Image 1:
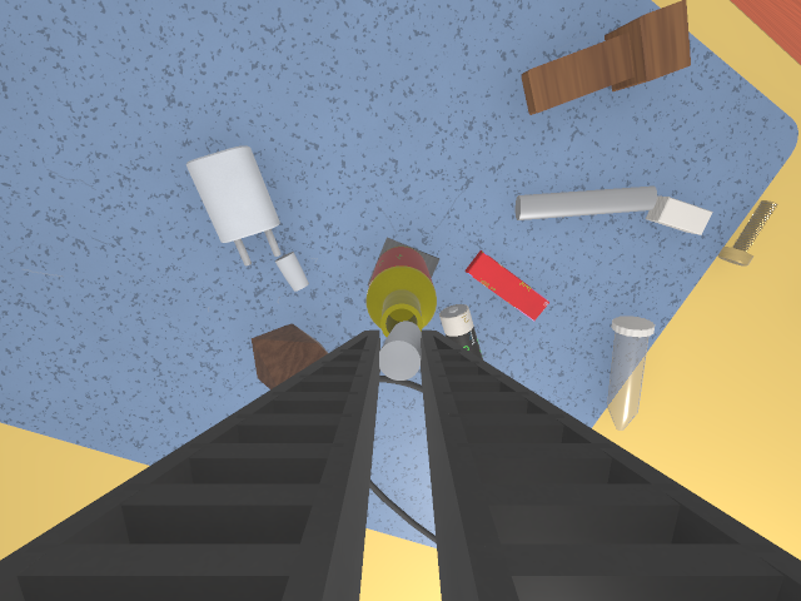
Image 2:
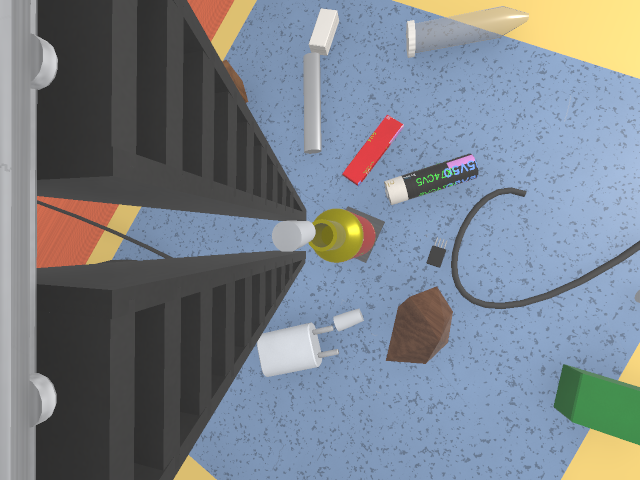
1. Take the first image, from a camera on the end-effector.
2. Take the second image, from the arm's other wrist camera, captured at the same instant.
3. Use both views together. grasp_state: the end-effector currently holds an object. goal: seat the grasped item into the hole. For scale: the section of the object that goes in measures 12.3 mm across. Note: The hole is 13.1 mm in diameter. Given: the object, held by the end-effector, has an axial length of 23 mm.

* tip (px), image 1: [406, 335]
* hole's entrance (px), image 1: [401, 323]
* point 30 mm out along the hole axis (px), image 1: [401, 352]
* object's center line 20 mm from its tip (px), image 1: [400, 357]
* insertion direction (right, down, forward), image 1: [0.00, -0.27, 0.96]
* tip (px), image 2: [304, 231]
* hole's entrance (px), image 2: [321, 235]
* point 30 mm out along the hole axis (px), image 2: [303, 234]
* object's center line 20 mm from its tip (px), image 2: [288, 236]
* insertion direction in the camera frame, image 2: [0.28, -0.01, 0.96]
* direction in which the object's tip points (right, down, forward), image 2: [0.28, -0.12, 0.95]
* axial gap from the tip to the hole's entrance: 20 mm
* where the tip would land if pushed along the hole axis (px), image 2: [316, 232]
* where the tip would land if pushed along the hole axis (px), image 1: [405, 318]
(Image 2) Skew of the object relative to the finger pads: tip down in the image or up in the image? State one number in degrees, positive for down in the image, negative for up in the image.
-7
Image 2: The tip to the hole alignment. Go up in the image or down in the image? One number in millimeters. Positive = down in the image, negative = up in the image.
+2
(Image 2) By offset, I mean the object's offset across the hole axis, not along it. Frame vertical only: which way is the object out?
Toward the top
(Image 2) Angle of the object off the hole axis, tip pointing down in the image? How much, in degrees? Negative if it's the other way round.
-7
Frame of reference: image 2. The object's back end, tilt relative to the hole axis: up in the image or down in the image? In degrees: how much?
down, 7 degrees
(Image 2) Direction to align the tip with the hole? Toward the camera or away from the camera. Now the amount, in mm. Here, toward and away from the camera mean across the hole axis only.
toward, 3 mm
